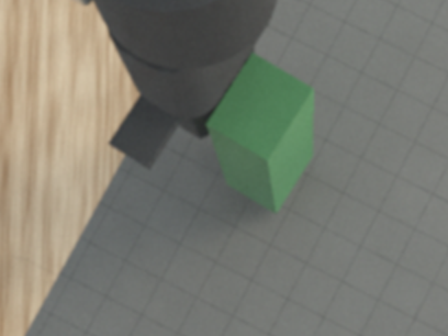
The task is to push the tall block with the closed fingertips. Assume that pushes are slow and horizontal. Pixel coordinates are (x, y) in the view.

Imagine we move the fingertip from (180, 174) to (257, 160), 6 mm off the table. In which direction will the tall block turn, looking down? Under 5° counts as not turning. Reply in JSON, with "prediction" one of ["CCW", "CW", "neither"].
{"prediction": "neither"}
